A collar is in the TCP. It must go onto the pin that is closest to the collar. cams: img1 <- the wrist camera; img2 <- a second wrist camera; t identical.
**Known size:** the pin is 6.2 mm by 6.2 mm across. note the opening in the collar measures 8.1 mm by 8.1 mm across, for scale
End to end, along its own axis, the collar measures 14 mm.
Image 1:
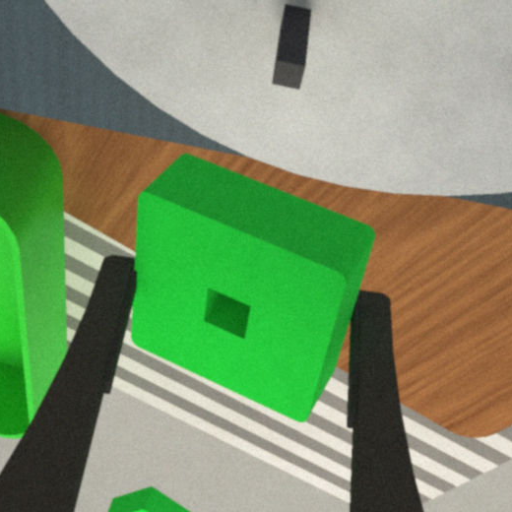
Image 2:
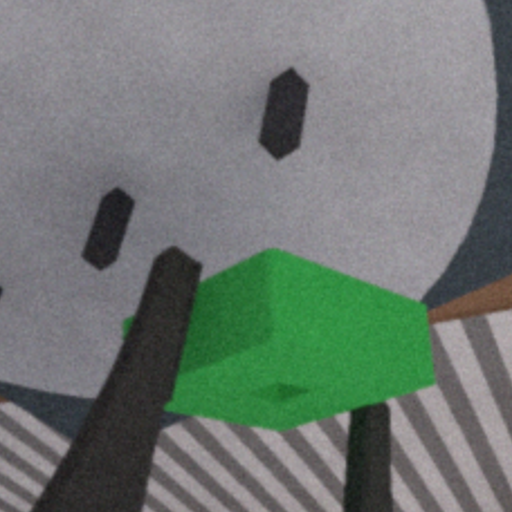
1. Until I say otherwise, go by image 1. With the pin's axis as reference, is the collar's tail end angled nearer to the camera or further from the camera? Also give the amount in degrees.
Nearer, 9°

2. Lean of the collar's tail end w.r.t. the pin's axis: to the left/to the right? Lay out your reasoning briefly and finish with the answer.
Leading end at (261, 268)
10 mm back along its center line: (236, 300)
If it were straight, that would be at (255, 311)
The difference has a component of 20.0 px to the left
At about 5.69 px/mm, that's 20.0 / 5.69 = 3.5 mm
Its tail end leans asin(3.5 / 10) = 20° that way, so its leading end points to the right
Final answer: Left

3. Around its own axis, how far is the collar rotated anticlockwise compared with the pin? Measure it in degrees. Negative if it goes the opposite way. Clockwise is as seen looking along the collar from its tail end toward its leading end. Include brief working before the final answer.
Across its leading end, its midline runs from (173, 231) to (354, 308)
Matched to the pin, that would run from (174, 226) to (352, 313)
So it's rolled about 4° anticlockwise
Final answer: 4

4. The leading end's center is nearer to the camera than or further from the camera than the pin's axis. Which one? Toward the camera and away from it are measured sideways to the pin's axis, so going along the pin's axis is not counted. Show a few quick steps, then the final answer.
Image 1: leading end at (261, 268), pin at (288, 75)
Image 2: leading end at (274, 313), pin at (278, 145)
Let g be the gap along the axis, d the offset away from image 1's camera, and s the offset to the right in image 1
s ≈ -0.5 mm
In image 1 it looks 34.7 mm out along the axis: 0.59 g + 0.81 d = 34.7
In image 2 it looks 27.3 mm out along the axis: 0.62 g - 0.64 d - 0.46 s = 27.3
Solving: g = 50.2 mm, d = 6.3 mm
Final answer: Further

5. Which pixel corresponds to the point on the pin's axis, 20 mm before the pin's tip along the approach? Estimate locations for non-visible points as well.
(281, 134)

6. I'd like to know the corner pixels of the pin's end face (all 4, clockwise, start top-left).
(277, 60), (305, 66), (299, 89), (271, 84)

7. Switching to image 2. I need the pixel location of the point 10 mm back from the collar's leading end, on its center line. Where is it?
(277, 369)

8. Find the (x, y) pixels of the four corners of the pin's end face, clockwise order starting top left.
(257, 142), (280, 127), (300, 147), (277, 161)

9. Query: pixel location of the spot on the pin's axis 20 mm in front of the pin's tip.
(267, 209)

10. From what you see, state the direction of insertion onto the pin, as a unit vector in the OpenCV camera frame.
[0.11, -0.76, 0.64]

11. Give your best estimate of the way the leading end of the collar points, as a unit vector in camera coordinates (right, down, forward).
[-0.06, -0.94, 0.34]

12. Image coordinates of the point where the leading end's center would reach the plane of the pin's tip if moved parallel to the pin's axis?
(302, 129)

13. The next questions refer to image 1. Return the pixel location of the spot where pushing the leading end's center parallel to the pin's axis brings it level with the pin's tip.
(283, 99)
